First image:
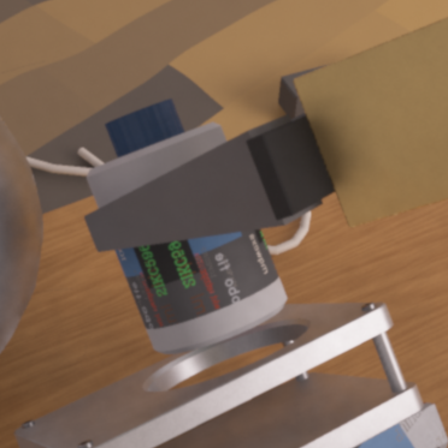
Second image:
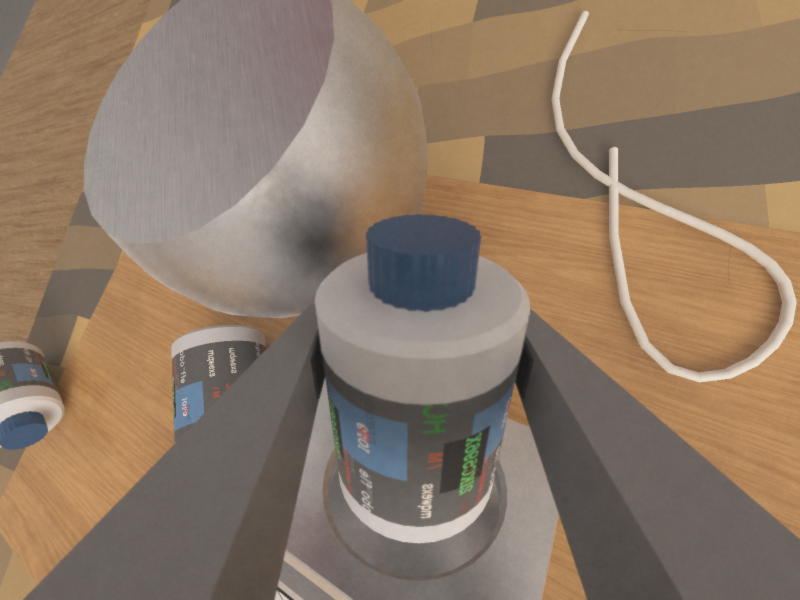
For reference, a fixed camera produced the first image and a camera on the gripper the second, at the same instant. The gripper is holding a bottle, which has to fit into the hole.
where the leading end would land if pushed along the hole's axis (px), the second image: (414, 482)
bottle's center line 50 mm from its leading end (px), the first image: (167, 187)
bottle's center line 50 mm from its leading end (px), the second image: (419, 336)
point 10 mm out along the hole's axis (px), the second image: (414, 456)
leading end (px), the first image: (222, 328)
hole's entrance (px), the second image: (414, 475)
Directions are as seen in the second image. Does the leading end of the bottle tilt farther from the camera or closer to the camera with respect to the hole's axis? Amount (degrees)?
0.0°
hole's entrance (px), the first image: (226, 353)
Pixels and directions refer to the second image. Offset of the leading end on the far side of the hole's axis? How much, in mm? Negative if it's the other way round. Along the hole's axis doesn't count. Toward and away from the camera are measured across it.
-2.4
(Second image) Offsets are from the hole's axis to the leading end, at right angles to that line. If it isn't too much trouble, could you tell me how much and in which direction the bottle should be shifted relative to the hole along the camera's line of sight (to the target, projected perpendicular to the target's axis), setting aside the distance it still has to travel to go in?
2.4 mm away from the camera
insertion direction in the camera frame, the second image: [0.00, 0.86, 0.51]
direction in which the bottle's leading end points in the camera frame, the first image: [0.36, 0.93, 0.07]
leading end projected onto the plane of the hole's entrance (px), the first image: (232, 352)
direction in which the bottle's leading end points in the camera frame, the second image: [0.00, 0.86, 0.51]
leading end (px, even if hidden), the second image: (415, 465)
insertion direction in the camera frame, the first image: [0.36, 0.93, 0.07]
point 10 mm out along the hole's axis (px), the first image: (215, 326)
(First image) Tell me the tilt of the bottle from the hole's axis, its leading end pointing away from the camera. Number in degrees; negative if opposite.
0.0
